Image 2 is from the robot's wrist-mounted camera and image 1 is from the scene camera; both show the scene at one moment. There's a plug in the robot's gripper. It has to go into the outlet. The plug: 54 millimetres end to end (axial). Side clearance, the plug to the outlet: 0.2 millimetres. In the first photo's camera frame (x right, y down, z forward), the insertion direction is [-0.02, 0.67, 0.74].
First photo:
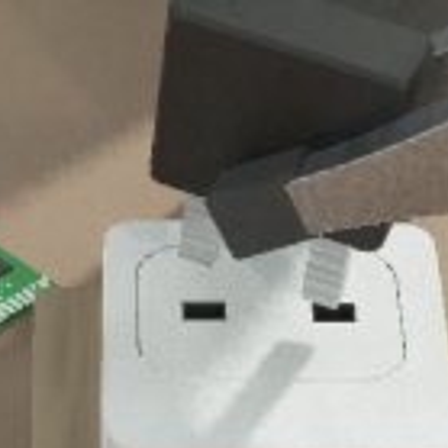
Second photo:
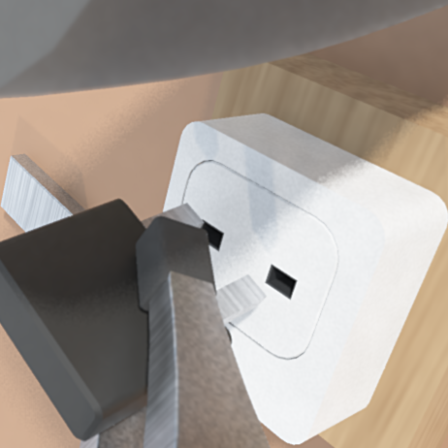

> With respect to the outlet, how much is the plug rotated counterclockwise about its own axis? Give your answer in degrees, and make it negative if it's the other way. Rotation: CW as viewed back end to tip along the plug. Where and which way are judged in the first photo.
-22
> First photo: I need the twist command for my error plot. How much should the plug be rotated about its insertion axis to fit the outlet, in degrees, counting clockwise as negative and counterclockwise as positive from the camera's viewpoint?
22°
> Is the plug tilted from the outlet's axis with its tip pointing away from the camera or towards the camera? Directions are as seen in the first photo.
away
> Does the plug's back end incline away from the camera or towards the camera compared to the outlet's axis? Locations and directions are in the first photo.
towards
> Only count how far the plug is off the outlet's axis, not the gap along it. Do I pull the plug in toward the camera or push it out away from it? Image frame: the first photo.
Pull it in toward the camera, 1.5 mm.
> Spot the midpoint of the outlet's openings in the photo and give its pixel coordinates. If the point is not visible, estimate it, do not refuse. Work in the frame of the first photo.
[268, 311]
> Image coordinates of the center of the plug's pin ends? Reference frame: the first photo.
[259, 277]
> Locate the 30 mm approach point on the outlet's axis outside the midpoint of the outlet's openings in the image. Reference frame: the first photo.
[282, 164]
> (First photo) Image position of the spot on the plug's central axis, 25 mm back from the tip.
[278, 166]
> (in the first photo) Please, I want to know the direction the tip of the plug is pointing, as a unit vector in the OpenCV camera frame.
[-0.06, 0.57, 0.82]
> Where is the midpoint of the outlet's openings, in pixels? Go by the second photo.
[244, 257]
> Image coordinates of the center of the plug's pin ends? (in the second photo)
[223, 252]
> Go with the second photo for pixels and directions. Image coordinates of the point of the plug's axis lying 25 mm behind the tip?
[143, 289]
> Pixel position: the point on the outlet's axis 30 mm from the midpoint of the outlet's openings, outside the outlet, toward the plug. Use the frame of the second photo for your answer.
[149, 285]
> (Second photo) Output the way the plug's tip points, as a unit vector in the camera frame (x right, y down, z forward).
[0.78, -0.28, 0.56]
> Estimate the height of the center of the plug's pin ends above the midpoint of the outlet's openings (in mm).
5.8
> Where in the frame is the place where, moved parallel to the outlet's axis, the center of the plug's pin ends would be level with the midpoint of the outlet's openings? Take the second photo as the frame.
[240, 247]
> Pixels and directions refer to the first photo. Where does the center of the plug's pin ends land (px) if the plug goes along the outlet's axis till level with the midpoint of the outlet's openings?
[257, 305]
